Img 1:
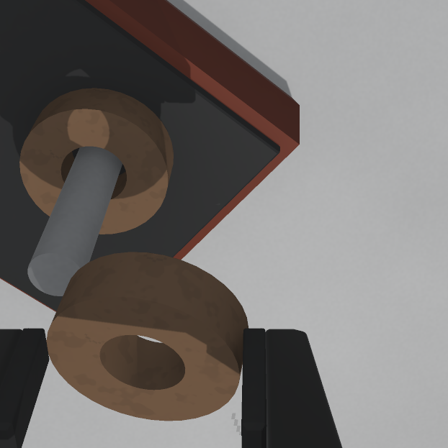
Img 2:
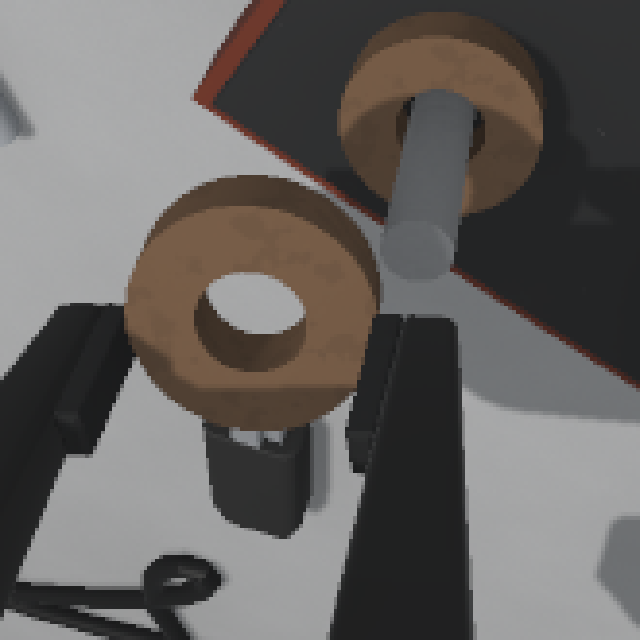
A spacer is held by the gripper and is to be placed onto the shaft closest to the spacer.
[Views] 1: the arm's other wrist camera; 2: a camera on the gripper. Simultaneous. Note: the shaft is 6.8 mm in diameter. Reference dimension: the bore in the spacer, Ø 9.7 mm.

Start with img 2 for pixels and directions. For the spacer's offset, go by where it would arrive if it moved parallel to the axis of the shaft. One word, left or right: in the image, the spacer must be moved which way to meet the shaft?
right
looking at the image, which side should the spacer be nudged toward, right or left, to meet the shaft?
right
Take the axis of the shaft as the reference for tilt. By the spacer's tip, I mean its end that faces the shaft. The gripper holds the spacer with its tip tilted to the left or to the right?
The tip is tilted to the left.
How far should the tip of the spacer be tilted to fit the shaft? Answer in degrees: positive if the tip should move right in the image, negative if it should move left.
+3.2°
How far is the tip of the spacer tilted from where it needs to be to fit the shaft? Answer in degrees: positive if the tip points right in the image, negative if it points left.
-3.2°
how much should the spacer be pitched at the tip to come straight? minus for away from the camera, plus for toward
+9.2°
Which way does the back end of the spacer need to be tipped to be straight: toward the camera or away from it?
The back end needs to be tipped away from the camera.
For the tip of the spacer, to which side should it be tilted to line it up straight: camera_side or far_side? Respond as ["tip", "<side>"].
["tip", "camera_side"]
